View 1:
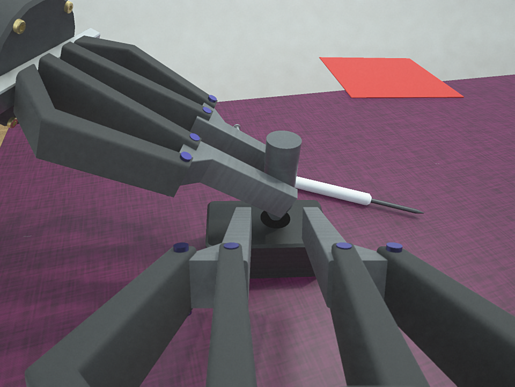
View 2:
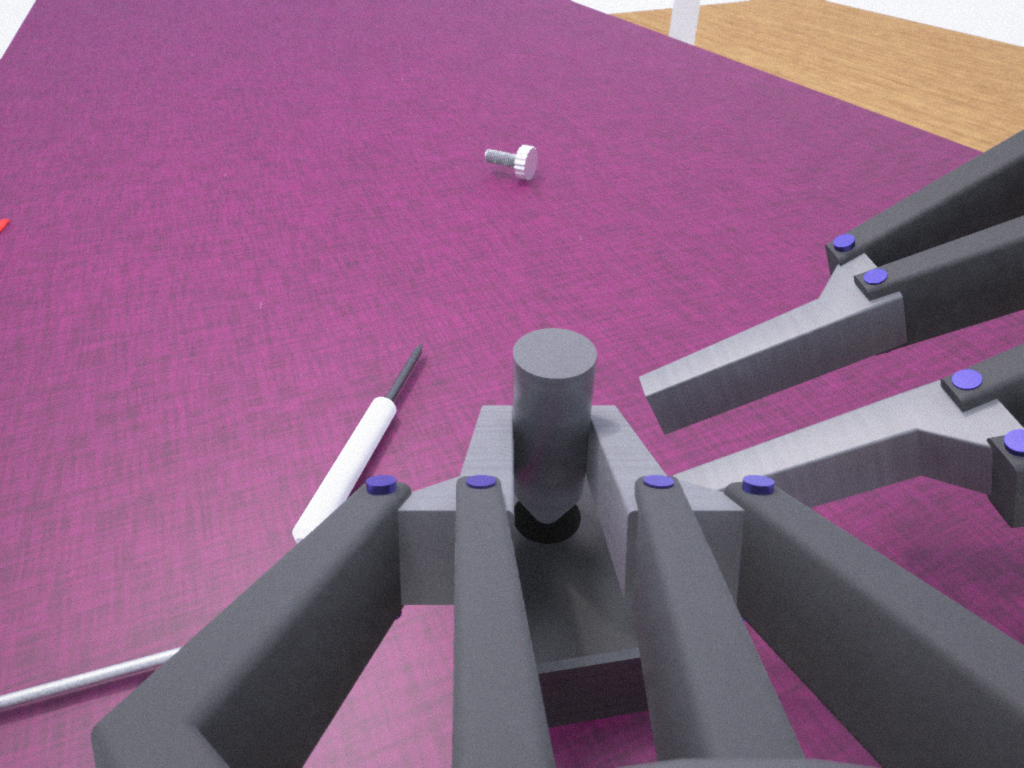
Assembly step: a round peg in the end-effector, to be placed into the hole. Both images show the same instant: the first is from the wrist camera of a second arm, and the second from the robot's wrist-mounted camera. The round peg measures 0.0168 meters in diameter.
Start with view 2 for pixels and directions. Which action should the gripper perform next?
It's lined up and straight, so push it straight in.
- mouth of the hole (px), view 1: (275, 217)
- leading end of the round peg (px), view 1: (275, 216)
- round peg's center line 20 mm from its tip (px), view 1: (278, 188)
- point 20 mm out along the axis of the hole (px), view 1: (278, 190)
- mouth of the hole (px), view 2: (546, 515)
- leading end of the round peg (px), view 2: (546, 513)
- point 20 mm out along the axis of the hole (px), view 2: (549, 459)
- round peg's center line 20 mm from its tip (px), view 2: (549, 456)
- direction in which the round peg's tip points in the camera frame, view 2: [0.00, 0.78, 0.63]
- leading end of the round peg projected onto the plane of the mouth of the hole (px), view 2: (546, 515)
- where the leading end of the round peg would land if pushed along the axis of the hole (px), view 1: (275, 217)
